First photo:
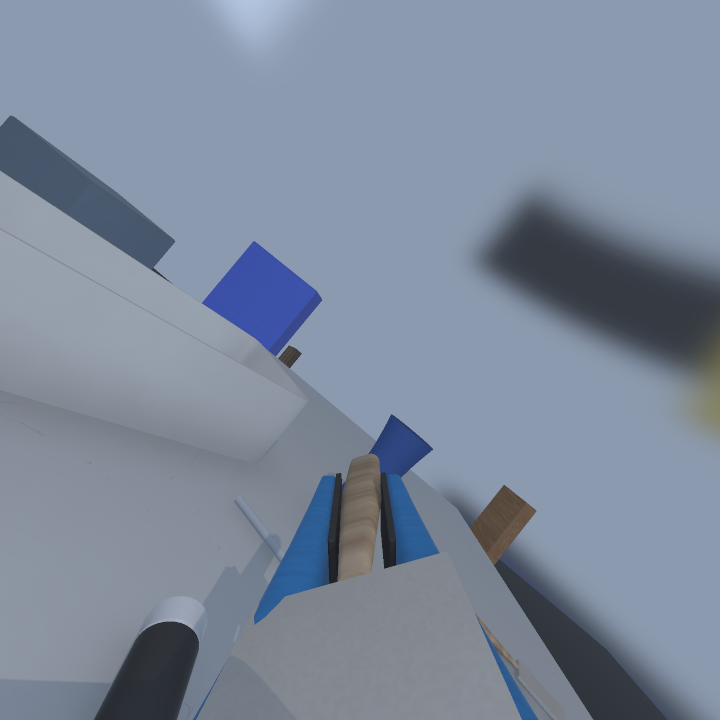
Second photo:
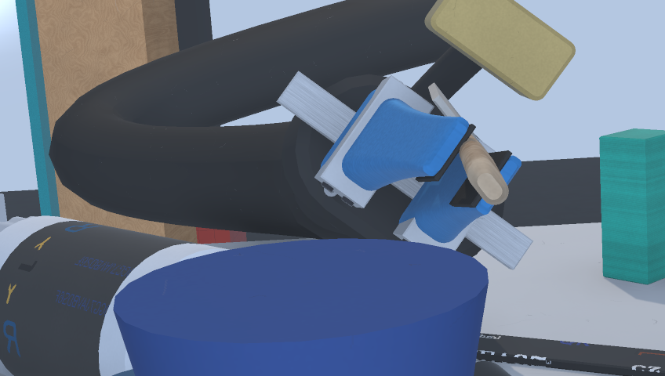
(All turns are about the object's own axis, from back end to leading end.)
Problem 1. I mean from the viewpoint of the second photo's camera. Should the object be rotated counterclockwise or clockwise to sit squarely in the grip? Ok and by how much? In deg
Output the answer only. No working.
15° counterclockwise
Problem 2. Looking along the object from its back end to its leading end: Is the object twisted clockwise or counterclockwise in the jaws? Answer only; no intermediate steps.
Counterclockwise
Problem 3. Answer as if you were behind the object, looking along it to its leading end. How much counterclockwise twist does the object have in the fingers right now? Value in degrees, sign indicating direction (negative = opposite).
15
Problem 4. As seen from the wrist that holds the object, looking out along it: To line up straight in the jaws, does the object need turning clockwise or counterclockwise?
Clockwise
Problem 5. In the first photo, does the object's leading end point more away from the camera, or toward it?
Away
